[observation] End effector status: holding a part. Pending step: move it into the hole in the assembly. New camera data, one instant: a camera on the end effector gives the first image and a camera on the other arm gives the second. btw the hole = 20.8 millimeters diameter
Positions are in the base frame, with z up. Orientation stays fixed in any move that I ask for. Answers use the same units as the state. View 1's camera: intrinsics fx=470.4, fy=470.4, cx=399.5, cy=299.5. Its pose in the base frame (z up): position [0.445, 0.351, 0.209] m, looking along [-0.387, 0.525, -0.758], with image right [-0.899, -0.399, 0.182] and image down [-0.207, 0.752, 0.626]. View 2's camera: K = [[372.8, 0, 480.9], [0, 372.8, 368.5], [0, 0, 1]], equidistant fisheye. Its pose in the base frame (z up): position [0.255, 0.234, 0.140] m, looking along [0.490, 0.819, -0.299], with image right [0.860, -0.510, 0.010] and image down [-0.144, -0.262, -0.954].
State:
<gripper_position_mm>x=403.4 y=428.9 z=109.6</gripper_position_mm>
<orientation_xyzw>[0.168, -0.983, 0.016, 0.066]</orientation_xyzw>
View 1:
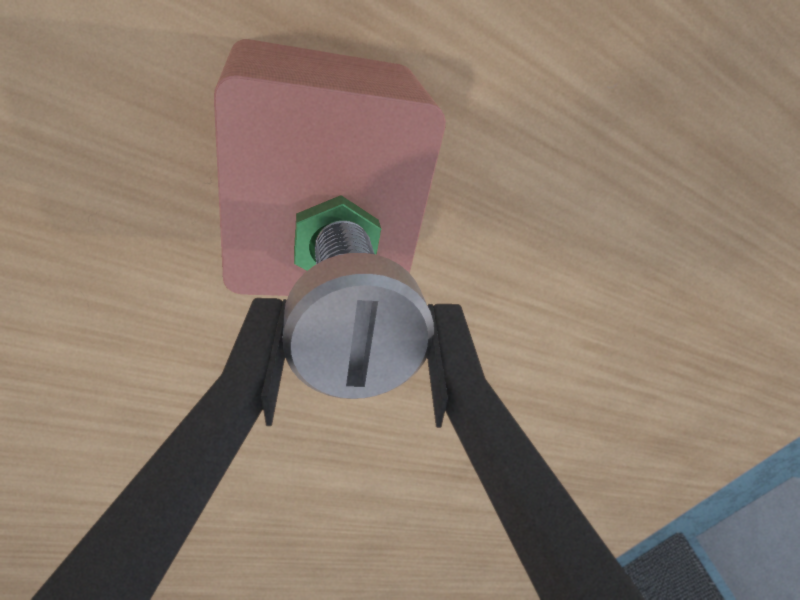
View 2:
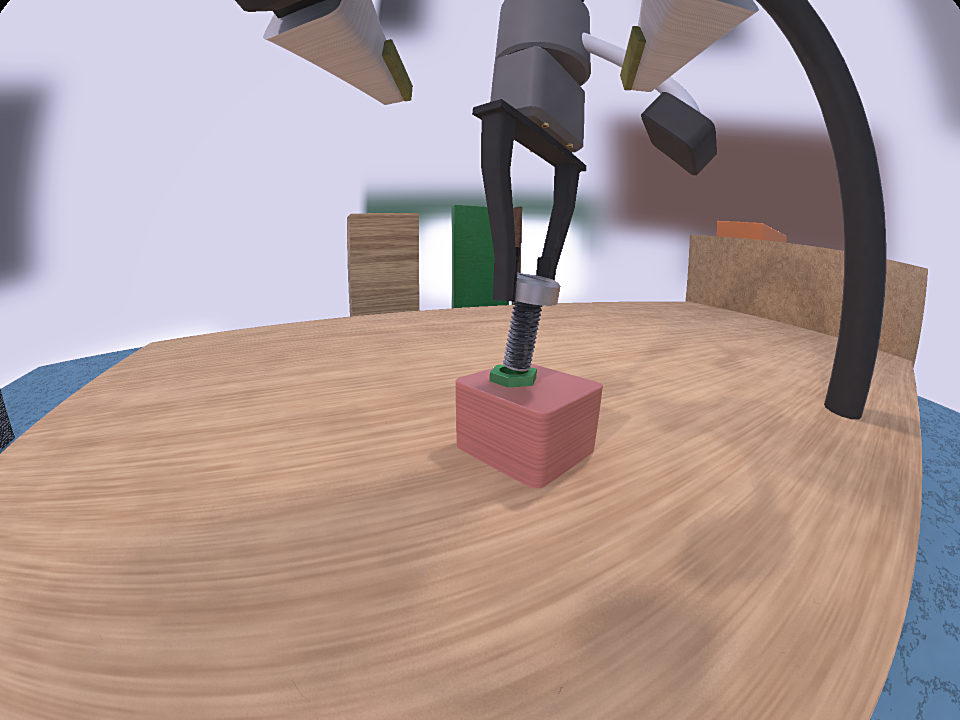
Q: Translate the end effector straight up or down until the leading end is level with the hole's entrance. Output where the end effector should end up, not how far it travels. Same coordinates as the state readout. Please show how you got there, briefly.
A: Now at x=403.4 y=428.9 z=109.6
Move by x=0.0 y=0.0 z=-4.0
x: 403.4 + 0.0 = 403.4
y: 428.9 + 0.0 = 428.9
z: 109.6 - 4.0 = 105.6
So: x=403.4 y=428.9 z=105.6
